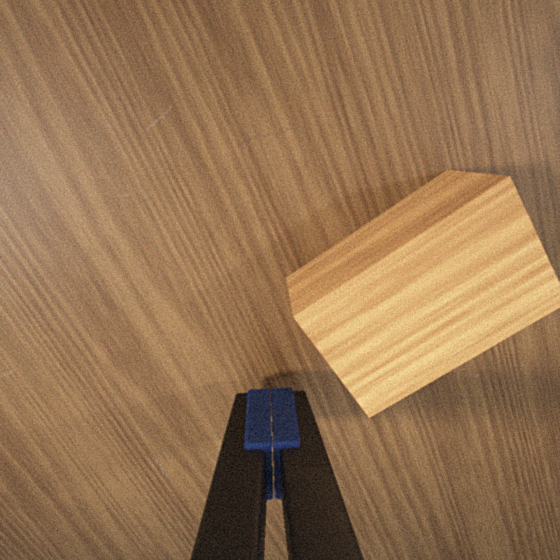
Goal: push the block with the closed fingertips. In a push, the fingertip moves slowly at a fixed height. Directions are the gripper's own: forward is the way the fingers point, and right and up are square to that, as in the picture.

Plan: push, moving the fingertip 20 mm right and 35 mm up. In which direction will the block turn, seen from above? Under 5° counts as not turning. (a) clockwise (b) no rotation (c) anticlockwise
a

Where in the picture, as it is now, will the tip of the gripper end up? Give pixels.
(337, 308)

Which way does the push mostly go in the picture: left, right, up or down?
up
